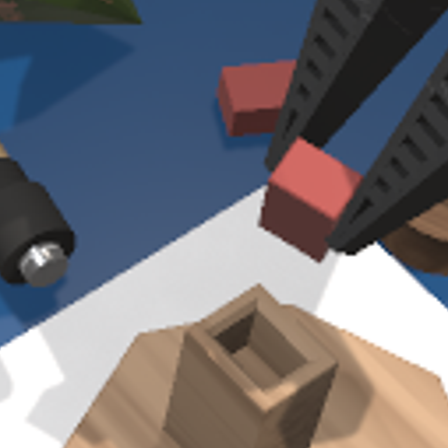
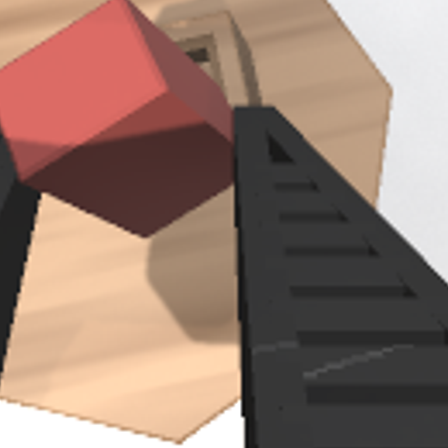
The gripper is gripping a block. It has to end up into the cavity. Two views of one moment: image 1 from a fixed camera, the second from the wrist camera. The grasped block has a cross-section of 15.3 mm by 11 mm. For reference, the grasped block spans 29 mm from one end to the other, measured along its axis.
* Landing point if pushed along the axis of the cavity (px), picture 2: (213,166)
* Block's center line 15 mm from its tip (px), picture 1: (309,201)
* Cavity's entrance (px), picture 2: (157,100)
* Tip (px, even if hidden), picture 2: (184,161)
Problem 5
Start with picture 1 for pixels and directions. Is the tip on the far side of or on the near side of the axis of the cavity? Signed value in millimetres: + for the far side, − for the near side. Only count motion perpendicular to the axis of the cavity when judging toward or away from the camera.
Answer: 12.4
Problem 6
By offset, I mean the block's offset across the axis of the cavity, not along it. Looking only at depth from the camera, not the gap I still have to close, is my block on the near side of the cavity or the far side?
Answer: It's on the far side.
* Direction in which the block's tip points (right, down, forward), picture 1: [0.09, 0.32, 0.94]
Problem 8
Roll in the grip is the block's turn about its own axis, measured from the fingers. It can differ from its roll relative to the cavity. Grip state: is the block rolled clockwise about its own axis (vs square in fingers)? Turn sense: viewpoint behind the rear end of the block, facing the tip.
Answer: No
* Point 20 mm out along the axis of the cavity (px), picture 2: (131,87)
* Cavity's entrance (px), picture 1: (262,345)
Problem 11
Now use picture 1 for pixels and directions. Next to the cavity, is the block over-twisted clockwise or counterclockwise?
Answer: counterclockwise
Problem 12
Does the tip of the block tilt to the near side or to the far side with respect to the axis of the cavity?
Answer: Far side
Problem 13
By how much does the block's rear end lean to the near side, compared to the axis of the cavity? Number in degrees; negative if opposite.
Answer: 18.0
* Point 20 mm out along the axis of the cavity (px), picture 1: (277,294)
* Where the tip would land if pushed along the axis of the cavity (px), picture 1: (280,302)
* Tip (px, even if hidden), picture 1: (303,224)
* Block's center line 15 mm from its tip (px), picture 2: (132,125)
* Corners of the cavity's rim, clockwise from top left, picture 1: (214,332), (258,304), (310,357), (266,386)
